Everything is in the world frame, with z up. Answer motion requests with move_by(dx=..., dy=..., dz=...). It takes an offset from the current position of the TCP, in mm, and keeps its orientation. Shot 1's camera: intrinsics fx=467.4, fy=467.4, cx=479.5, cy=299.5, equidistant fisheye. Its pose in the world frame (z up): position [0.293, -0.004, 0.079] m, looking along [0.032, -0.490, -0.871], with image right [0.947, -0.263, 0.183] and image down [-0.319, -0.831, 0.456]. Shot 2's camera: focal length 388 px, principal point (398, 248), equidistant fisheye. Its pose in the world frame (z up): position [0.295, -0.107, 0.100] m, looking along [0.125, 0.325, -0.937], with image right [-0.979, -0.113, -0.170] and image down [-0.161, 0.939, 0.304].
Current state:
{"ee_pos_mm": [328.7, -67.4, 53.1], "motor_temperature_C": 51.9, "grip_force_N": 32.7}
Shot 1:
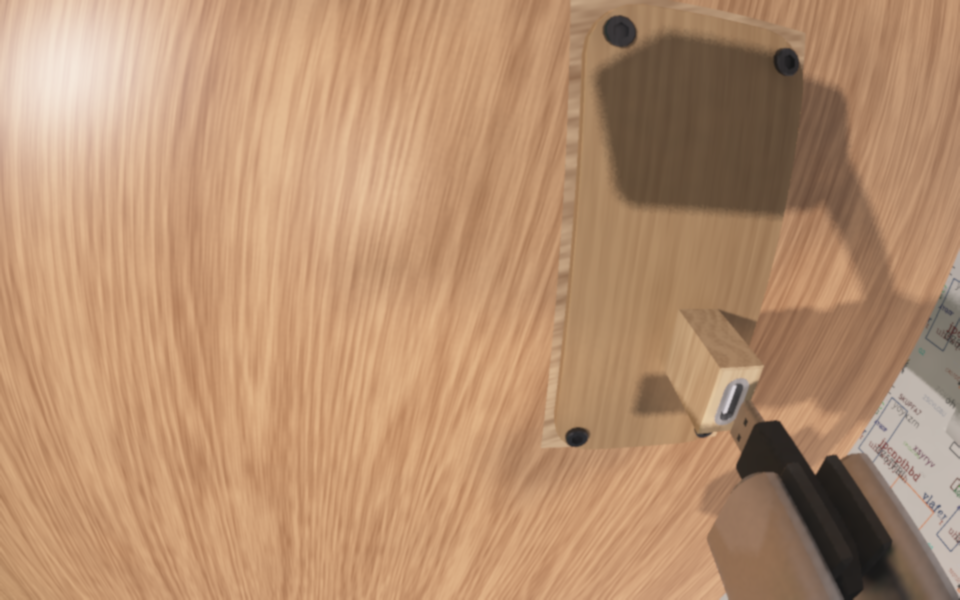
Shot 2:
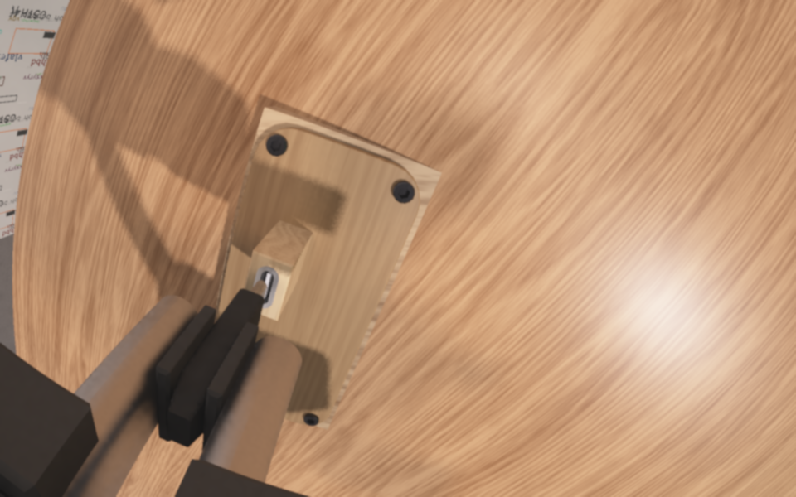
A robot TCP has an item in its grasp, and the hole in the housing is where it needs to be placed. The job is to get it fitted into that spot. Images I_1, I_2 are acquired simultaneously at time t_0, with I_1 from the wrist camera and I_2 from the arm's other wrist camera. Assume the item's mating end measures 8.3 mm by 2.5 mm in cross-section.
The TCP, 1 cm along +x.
move_by(dx=10.0, dy=0.0, dz=0.0)

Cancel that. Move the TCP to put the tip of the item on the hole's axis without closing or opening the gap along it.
move_by(dx=0.0, dy=0.1, dz=0.0)
